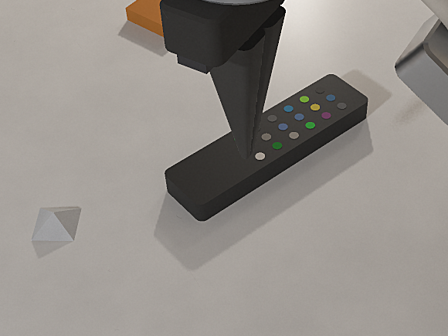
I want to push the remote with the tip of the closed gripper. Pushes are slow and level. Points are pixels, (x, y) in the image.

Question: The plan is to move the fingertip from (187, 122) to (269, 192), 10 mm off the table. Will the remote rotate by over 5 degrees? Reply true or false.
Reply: true
